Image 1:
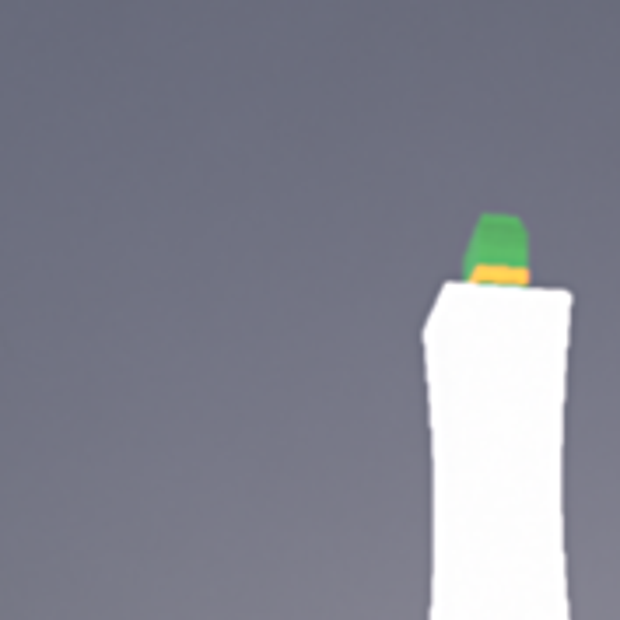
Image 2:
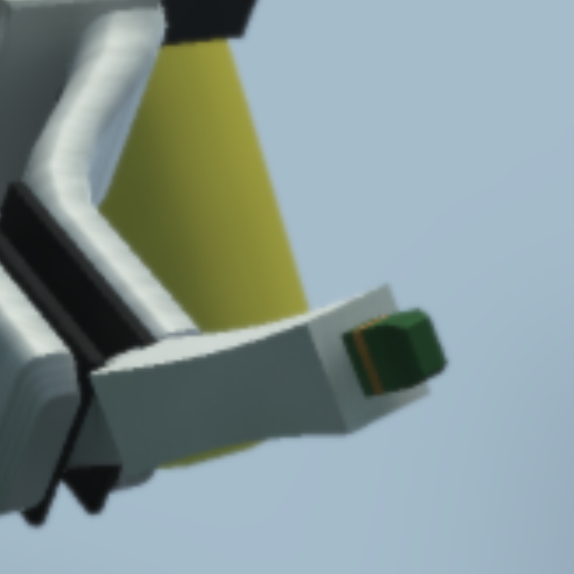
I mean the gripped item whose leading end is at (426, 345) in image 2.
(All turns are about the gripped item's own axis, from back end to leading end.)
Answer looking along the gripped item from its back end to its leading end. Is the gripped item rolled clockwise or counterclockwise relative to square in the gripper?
clockwise

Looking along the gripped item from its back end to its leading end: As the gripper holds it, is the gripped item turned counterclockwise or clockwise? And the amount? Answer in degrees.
11.9° clockwise

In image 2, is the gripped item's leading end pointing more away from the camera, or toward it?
toward

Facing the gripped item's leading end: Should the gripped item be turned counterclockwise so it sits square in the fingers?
no

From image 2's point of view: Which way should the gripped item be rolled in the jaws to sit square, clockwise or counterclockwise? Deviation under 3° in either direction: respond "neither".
clockwise
